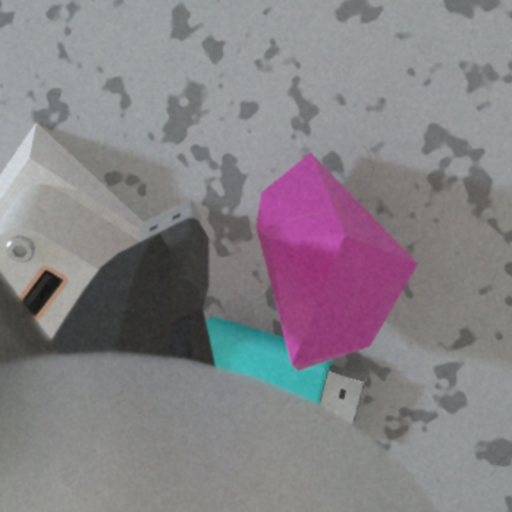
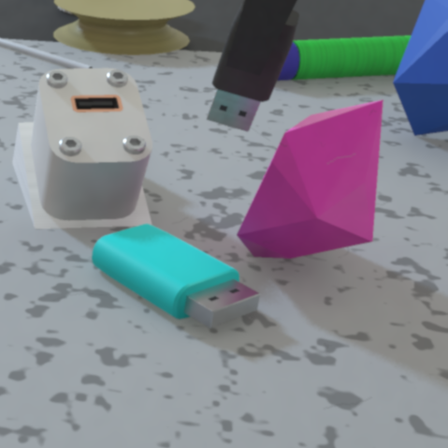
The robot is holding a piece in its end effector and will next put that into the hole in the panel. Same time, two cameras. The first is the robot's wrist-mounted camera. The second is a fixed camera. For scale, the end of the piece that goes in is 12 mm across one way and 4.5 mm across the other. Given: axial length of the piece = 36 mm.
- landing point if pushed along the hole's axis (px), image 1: [172, 211]
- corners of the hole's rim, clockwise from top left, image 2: [74, 98], [116, 97], [119, 108], [76, 109]
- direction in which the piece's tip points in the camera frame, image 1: [0.02, -0.45, 0.89]
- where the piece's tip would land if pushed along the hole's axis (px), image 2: [225, 130]
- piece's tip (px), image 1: [171, 218]
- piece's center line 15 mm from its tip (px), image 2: [244, 79]
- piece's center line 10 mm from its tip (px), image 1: [169, 240]
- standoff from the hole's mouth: 0.0035 m

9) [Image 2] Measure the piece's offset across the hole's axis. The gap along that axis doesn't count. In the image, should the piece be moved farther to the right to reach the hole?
No
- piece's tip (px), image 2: [228, 121]

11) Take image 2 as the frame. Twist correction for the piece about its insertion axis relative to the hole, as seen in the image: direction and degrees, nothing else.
counterclockwise 25°
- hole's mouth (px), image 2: [96, 103]
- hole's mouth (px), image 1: [40, 293]
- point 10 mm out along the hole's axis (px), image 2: [102, 76]
